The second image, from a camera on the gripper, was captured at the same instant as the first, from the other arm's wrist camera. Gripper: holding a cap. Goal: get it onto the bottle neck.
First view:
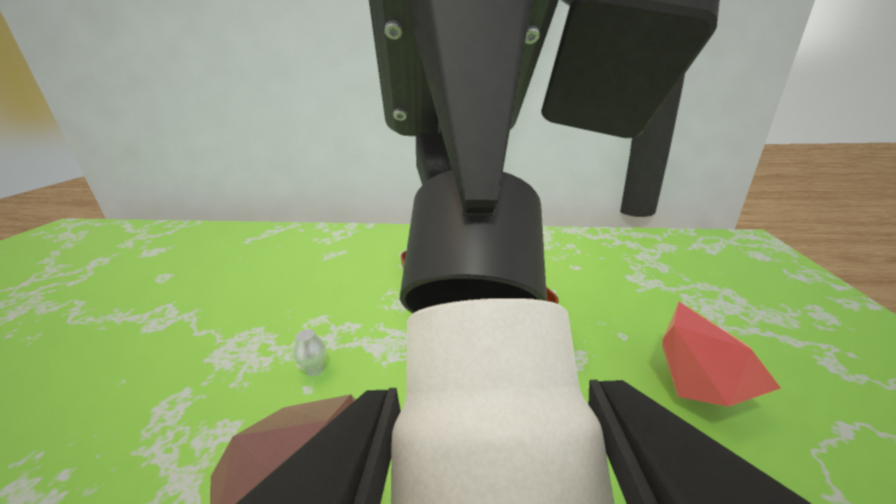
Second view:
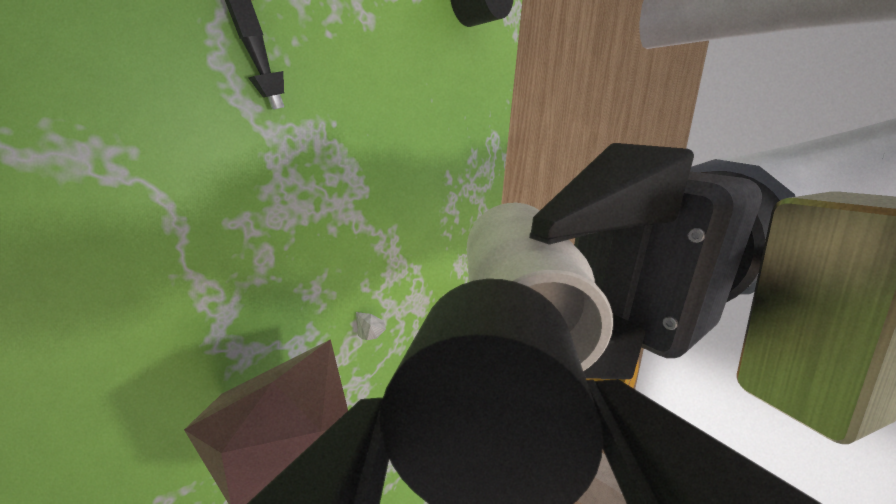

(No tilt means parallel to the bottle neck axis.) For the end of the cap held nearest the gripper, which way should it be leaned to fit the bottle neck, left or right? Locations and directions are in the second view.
right
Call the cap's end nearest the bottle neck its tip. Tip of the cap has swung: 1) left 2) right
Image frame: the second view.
2
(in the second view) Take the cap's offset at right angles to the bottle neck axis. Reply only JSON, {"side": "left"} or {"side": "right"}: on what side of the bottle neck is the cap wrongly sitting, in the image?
{"side": "left"}
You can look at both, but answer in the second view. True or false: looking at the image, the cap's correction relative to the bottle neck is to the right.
True
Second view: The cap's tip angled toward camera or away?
away
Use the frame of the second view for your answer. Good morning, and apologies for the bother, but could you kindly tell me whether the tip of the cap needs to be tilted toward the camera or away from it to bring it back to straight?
Toward
